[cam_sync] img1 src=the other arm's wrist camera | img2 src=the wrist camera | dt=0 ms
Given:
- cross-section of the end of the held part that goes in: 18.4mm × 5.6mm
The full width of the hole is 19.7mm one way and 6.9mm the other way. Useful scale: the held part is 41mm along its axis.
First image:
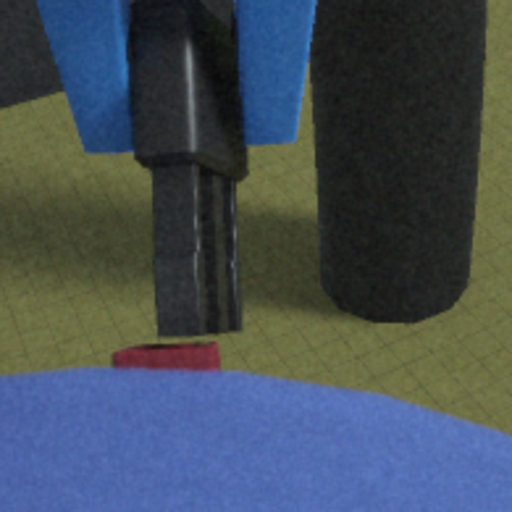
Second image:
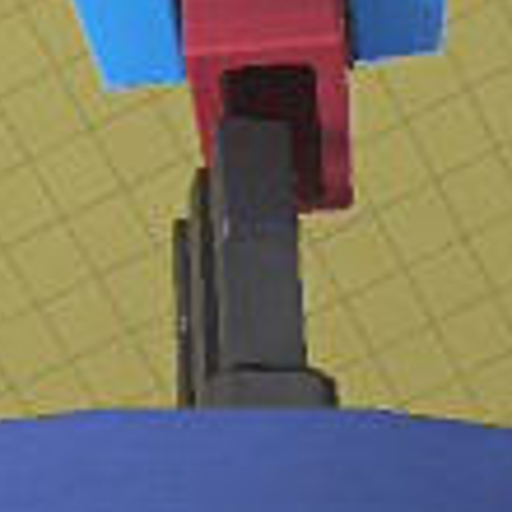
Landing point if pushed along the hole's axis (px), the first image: (203, 344)
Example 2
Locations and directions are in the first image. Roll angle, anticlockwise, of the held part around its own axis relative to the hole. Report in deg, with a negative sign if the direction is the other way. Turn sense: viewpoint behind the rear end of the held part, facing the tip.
-17
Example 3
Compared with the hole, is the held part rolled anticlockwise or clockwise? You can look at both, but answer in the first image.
Clockwise
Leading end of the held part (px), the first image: (202, 334)
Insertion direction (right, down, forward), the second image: [-0.04, -0.76, 0.65]
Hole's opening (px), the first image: (170, 346)
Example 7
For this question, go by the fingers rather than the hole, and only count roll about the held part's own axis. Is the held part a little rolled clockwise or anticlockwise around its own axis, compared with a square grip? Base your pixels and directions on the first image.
Clockwise
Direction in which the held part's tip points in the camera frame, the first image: [0.04, 0.98, -0.22]
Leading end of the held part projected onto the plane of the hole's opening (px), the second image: (227, 165)
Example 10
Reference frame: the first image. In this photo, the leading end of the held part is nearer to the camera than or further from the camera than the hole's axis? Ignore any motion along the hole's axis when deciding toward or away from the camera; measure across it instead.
Further
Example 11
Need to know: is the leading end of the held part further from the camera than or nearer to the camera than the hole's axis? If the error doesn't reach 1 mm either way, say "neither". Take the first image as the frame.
Further
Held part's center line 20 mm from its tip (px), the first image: (195, 175)
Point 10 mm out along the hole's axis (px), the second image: (283, 257)
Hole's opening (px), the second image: (274, 139)
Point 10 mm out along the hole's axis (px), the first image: (167, 263)
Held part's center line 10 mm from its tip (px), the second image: (234, 296)
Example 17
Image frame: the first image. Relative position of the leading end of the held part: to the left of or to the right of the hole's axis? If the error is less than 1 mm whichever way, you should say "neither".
Right
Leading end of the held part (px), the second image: (228, 178)
